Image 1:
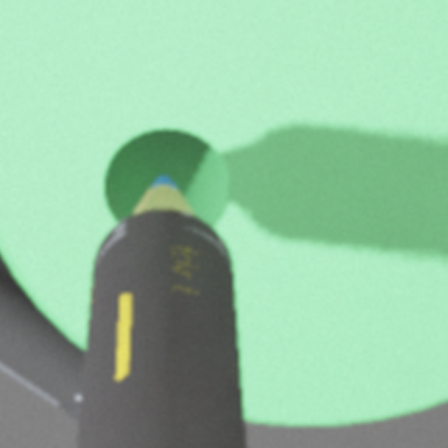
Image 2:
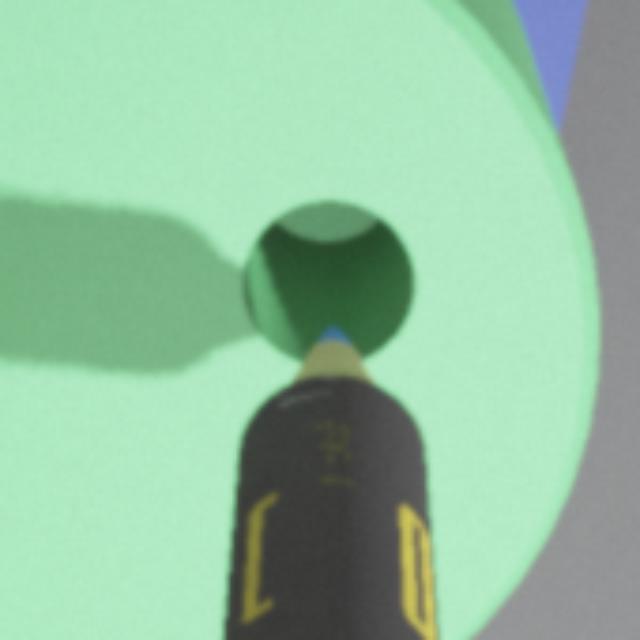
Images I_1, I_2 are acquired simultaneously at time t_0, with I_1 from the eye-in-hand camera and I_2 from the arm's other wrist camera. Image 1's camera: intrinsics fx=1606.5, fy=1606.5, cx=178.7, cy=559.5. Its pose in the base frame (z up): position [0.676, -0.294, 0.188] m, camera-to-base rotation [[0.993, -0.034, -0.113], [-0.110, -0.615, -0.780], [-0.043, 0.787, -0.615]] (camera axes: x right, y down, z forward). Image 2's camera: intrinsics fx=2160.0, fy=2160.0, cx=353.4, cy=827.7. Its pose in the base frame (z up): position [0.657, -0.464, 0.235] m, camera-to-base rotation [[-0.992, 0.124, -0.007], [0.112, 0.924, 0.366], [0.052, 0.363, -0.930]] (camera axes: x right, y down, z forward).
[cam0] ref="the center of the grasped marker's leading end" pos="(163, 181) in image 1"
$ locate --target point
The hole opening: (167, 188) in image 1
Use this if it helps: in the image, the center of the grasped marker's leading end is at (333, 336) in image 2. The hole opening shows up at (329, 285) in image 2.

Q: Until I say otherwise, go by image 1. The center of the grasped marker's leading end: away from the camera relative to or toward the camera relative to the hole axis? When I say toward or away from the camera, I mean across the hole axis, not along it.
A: Toward
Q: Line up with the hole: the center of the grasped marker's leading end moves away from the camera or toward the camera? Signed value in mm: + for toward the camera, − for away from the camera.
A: -3
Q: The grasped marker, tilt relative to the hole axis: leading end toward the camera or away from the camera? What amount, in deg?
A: 2.5 degrees away
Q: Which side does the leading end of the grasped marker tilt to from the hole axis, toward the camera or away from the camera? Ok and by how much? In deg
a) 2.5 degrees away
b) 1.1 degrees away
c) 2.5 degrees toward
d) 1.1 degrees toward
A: a
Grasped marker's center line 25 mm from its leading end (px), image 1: (163, 265)
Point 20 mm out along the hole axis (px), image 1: (164, 258)
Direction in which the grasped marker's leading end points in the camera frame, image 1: [0.00, -0.60, 0.80]
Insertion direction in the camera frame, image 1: [0.01, -0.63, 0.78]
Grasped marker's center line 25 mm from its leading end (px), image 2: (332, 449)
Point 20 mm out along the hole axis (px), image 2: (330, 361)
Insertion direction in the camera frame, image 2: [-0.02, -0.56, 0.83]
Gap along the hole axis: 5 mm
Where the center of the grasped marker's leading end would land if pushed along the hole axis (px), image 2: (332, 317)
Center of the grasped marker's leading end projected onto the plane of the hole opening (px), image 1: (164, 165)
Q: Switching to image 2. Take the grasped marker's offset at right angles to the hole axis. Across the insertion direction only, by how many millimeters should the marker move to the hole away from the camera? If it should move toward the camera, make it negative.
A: -3 mm
